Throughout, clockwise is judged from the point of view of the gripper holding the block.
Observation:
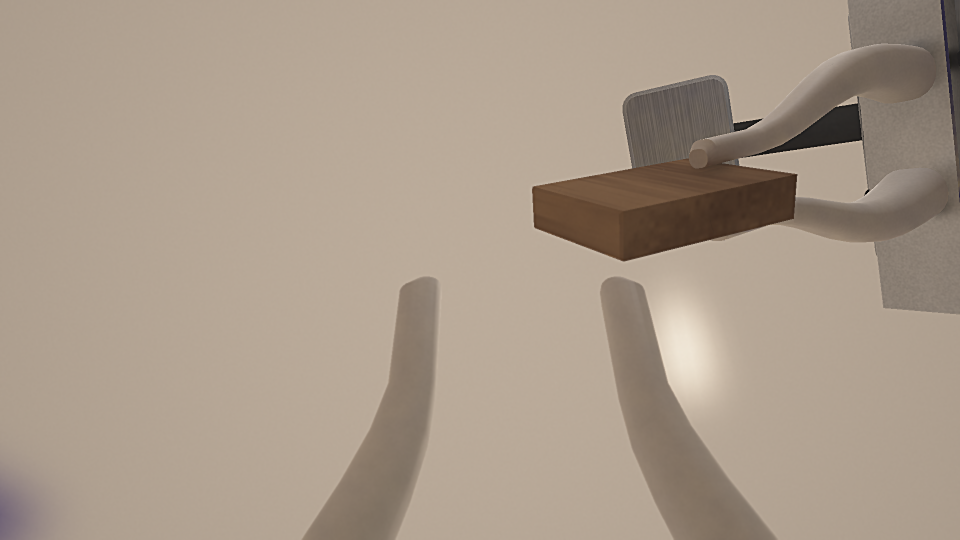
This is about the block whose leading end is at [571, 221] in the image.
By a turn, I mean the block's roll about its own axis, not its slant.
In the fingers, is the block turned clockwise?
No
